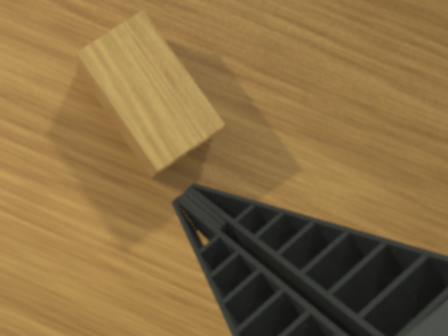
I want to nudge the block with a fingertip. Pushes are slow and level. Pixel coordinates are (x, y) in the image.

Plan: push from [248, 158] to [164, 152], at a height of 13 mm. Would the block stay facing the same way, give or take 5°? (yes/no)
no

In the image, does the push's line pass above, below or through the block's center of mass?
Below it

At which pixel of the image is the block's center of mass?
[147, 96]
